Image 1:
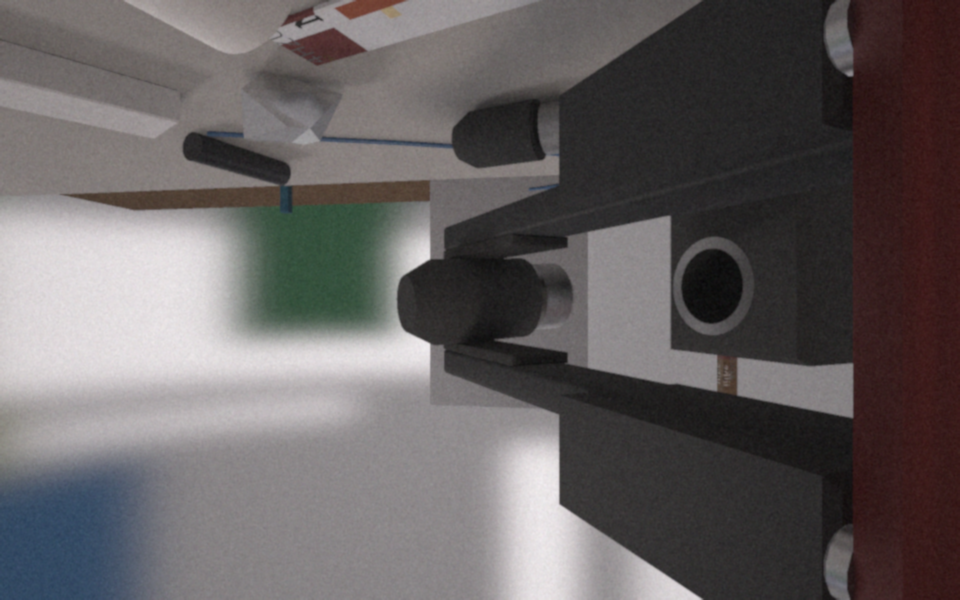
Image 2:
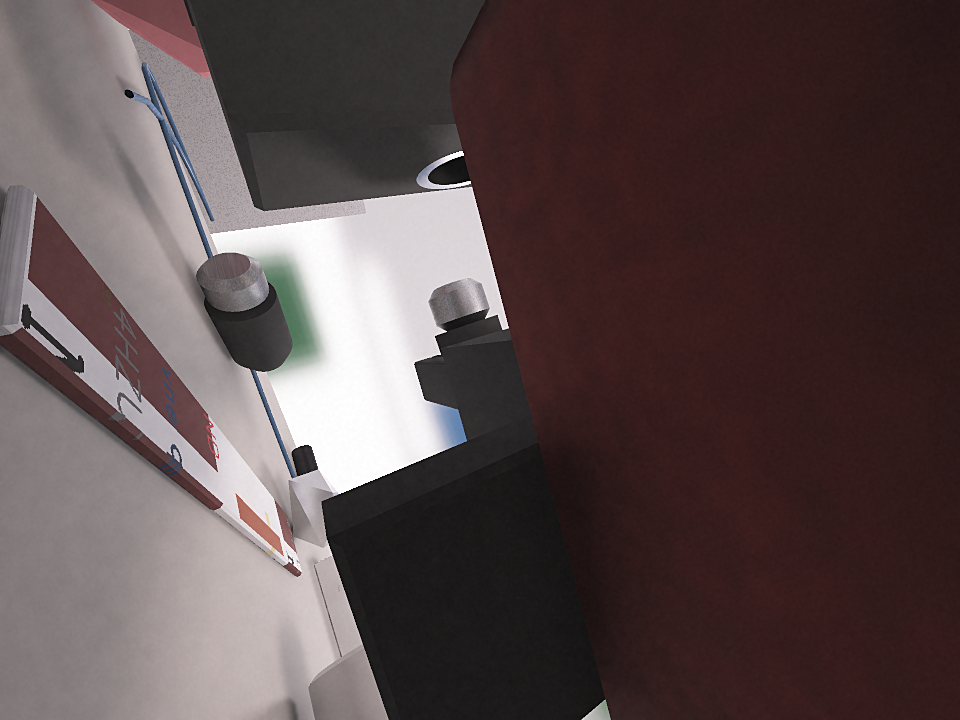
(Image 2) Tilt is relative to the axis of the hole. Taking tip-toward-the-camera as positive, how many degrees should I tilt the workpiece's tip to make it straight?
3 degrees
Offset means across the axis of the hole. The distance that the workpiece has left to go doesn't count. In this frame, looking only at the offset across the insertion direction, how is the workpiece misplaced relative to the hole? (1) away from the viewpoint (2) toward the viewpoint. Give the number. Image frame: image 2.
1
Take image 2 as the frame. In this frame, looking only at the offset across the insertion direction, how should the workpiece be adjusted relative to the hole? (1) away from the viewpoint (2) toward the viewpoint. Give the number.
2
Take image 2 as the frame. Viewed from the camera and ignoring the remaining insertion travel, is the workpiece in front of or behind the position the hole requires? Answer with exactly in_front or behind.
behind
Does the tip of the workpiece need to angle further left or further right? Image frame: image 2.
Further right
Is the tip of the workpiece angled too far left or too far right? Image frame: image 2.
Too far left
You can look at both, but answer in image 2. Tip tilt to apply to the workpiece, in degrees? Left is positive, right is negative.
-5°
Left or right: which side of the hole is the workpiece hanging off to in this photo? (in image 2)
left
